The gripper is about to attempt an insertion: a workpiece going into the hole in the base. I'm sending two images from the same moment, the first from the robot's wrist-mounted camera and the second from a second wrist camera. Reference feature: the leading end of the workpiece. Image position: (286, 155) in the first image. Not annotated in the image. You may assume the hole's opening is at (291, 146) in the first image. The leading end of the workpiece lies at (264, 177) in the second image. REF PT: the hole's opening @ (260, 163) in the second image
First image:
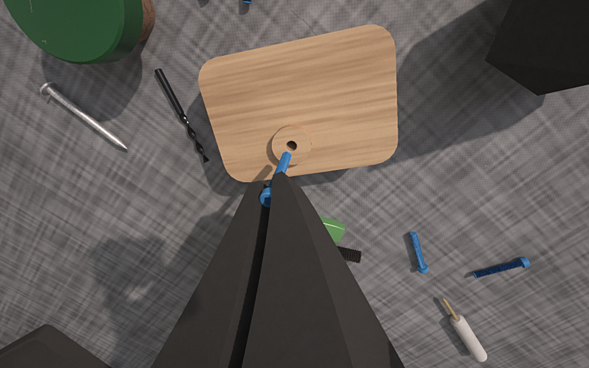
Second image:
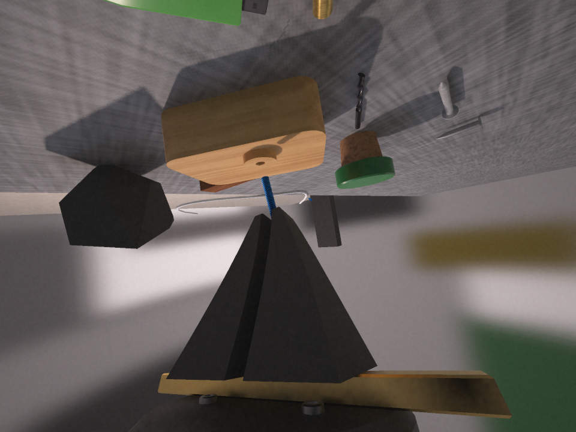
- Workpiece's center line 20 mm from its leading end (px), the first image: (275, 183)
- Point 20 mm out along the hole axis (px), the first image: (286, 163)
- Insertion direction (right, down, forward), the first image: [0.07, -0.44, 0.90]
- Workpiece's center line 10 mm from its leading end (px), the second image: (269, 196)
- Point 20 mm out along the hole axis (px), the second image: (266, 202)
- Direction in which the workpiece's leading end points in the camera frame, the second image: [-0.25, -0.94, 0.21]
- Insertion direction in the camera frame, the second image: [-0.15, -0.99, 0.06]
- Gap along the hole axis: 7.9 mm
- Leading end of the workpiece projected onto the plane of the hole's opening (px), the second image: (262, 162)
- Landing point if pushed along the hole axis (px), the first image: (288, 149)

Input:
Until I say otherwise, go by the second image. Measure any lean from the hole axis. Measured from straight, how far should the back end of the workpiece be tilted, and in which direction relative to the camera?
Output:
9°, away from the camera

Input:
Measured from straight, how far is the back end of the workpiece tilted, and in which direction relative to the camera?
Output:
9°, toward the camera

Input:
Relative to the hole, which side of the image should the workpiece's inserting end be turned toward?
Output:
Right

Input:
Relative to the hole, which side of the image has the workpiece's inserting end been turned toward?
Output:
Left

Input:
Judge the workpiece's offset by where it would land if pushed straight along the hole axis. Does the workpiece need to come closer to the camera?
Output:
No.
